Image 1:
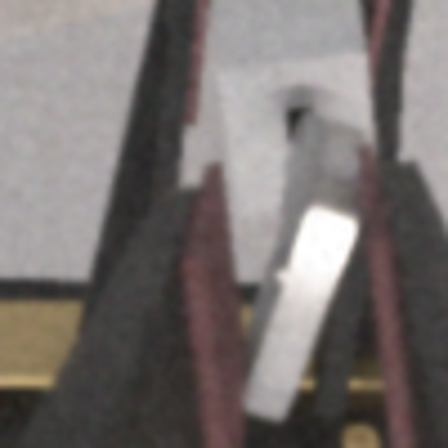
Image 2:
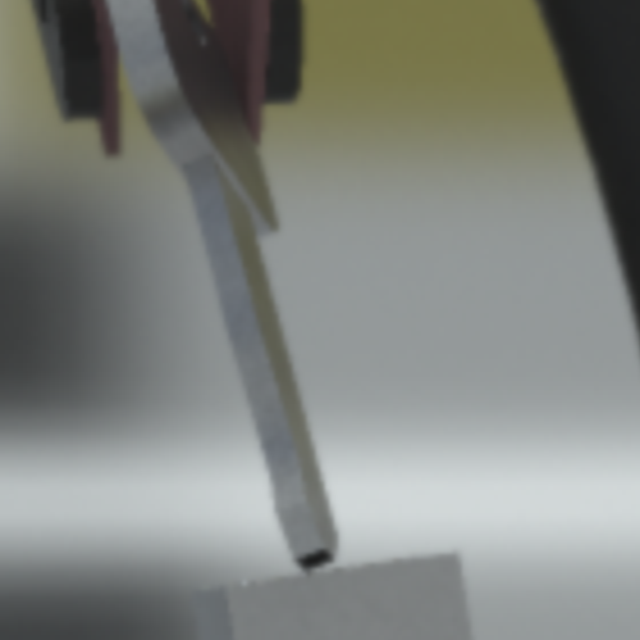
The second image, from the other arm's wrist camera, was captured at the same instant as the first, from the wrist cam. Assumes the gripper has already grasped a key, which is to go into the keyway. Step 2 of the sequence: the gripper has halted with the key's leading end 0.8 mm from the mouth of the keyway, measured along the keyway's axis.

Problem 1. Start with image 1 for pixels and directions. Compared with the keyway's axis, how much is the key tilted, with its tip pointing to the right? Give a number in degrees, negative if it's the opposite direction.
1
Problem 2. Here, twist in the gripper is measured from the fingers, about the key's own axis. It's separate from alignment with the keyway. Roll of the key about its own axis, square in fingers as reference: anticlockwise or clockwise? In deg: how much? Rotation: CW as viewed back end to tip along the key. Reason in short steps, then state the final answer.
Across its tip, its midline runs from (291, 139) to (312, 146)
Square in the fingers, that would run from (291, 144) to (313, 141)
So it's rolled about 26° clockwise
=> 26° clockwise
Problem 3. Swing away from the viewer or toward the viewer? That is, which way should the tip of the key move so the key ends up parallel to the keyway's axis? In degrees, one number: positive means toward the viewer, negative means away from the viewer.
29
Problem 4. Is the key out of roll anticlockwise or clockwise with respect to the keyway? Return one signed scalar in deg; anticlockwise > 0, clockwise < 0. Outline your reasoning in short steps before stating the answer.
Across its tip, its midline runs from (291, 139) to (312, 146)
Matched to the keyway, that would run from (291, 144) to (313, 141)
So it's rolled about 26° clockwise
=> -26
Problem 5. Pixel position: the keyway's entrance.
(301, 137)
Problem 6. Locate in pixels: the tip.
(302, 142)
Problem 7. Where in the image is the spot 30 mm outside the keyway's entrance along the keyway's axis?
(321, 366)
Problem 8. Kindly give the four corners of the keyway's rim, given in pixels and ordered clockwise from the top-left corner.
(283, 109), (311, 105), (319, 164), (291, 168)
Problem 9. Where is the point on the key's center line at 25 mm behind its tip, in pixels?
(302, 206)
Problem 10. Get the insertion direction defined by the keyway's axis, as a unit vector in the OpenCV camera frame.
[-0.11, -0.60, 0.79]
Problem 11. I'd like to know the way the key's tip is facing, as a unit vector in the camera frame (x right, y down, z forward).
[-0.07, -0.14, 0.99]
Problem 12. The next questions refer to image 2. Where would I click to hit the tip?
(314, 560)
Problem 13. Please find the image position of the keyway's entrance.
(316, 572)
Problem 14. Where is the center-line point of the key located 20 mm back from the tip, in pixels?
(250, 316)
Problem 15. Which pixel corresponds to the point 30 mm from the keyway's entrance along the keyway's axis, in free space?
(241, 109)
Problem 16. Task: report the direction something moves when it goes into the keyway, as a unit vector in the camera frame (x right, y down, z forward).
[0.15, 0.98, 0.10]
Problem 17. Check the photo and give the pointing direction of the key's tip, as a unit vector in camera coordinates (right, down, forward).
[0.26, 0.89, -0.37]
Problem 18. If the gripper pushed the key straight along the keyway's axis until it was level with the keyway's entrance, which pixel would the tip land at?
(316, 572)
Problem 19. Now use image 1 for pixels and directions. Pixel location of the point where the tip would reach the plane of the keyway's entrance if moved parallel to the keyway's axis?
(301, 137)
